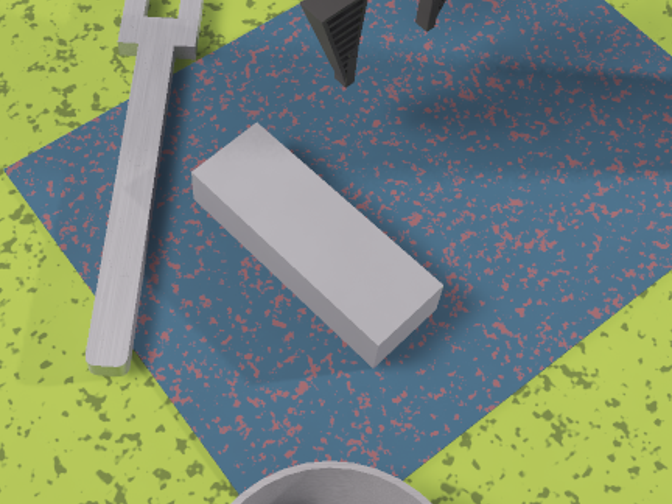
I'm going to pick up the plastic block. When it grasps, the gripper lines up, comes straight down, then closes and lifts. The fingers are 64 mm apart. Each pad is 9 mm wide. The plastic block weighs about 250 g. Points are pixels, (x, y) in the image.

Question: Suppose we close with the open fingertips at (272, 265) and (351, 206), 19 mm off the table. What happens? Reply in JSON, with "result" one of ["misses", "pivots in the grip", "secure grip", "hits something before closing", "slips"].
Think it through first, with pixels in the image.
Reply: Way in: clear.
The fingers overlap it by 12 mm from their tips.
Width at the pads: 55 mm
Once gripped, the pads press on it head-on.
Weight: about 250 g
Center of mass: (312, 240), 1 mm horizontally from the middle of where it's gripped
The pads can hold that.
Answer: {"result": "secure grip"}
